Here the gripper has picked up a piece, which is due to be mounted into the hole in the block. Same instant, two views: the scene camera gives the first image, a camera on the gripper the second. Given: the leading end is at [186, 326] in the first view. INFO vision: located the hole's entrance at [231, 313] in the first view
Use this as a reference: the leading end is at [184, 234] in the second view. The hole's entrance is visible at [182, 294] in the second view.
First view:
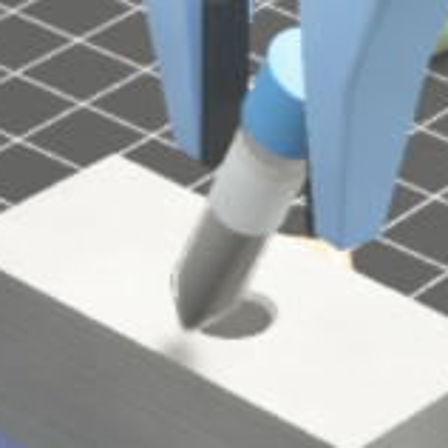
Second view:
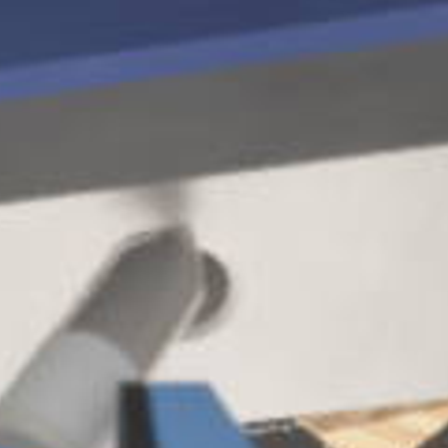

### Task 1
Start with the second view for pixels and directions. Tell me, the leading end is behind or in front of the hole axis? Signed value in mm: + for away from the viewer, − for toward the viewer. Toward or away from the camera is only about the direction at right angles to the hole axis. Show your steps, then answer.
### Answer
The second view: leading end at [184, 234], hole at [182, 294]
The first view: leading end at [186, 326], hole at [231, 313]
Let g be the gap along the axis, d the offset away from the second view's camera, and s the offset to the right in the second view
s ≈ 2.0 mm
In the second view it looks -6.6 mm out along the axis: 0.55 g + 0.83 d - 0.01 s = -6.6
In the first view it looks -2.0 mm out along the axis: 0.84 g + 0.46 d + 0.29 s = -2.0
Solving: g = 2.0 mm, d = -9.2 mm
Final answer: -9.2
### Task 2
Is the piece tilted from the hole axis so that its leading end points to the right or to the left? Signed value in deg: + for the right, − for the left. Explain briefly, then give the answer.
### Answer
Leading end at [184, 234]
30 mm back along its center line: [84, 382]
If it were straight, that would be at [229, 396]
The difference has a component of 136.6 px to the left
At about 10.87 px/mm, that's 136.6 / 10.87 = 12.6 mm
Its tail end leans asin(12.6 / 30) = 25° that way, so its leading end points to the right
Final answer: 25
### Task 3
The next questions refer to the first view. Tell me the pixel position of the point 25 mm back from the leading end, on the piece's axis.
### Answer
[237, 224]
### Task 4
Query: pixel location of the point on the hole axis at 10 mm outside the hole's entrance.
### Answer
[232, 255]
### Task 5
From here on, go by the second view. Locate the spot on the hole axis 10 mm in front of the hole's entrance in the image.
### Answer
[194, 342]
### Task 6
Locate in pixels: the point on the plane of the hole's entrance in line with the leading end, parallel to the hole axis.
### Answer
[182, 226]
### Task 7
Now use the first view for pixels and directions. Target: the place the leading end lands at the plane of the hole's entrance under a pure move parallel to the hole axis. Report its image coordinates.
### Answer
[186, 337]
